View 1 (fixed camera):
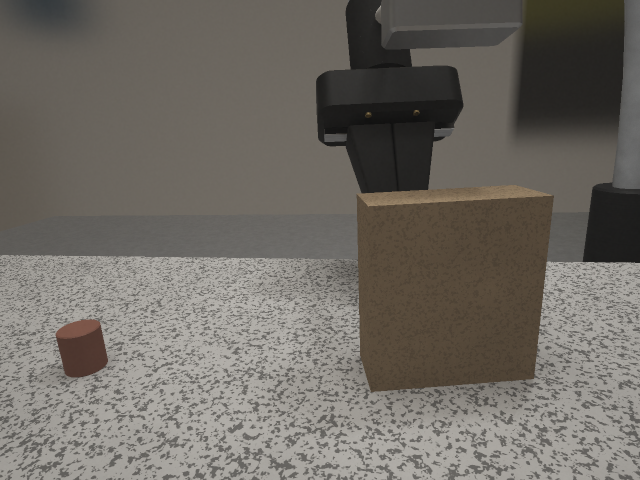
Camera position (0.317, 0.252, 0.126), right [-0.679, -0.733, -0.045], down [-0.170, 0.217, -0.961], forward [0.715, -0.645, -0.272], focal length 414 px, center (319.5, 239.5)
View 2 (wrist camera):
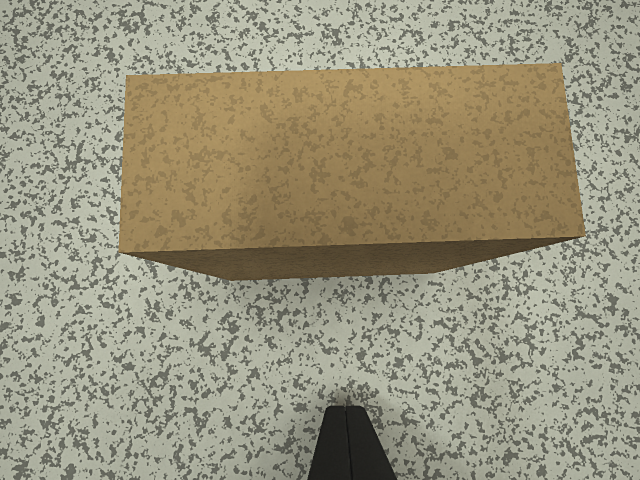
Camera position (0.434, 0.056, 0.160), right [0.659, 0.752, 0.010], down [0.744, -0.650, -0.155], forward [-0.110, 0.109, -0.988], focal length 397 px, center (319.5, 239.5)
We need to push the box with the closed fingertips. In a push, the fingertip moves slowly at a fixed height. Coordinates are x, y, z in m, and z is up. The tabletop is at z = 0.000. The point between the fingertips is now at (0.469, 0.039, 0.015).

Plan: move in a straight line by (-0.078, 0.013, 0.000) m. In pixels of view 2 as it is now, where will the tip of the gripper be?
(231, 221)

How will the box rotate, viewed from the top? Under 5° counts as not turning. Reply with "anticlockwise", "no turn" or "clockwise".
clockwise

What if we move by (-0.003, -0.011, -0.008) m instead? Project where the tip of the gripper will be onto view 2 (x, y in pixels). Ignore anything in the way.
(316, 420)

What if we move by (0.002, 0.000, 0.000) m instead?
(348, 416)
